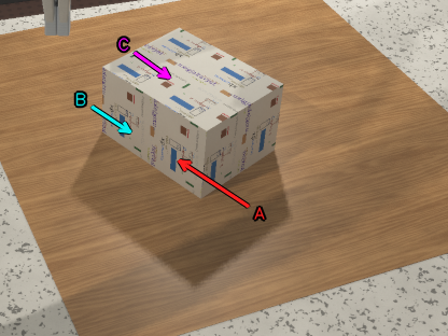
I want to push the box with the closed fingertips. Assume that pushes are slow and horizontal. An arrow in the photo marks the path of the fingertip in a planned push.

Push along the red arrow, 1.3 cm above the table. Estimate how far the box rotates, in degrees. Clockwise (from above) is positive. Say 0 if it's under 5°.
23
